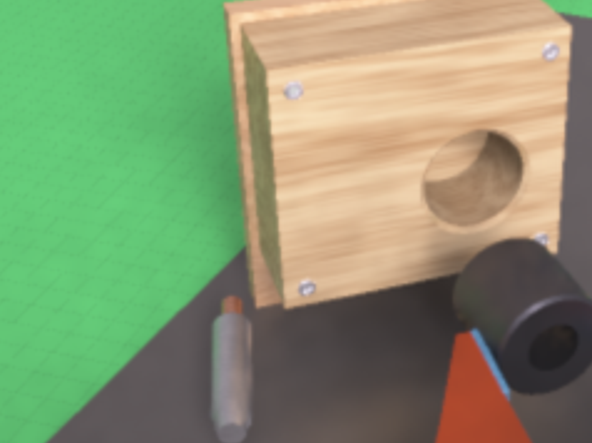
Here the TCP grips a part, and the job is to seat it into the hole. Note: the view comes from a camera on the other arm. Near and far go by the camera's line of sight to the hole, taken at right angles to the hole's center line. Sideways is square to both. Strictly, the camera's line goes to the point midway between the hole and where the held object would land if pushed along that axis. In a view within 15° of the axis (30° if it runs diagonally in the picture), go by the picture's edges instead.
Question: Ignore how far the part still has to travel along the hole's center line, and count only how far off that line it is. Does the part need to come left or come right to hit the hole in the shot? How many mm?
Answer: Right, 9.0 mm

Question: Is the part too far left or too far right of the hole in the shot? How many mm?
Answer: Left, 9.0 mm

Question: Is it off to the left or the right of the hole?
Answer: left

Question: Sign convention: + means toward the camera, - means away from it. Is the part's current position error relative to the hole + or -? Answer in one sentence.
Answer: The error is -.
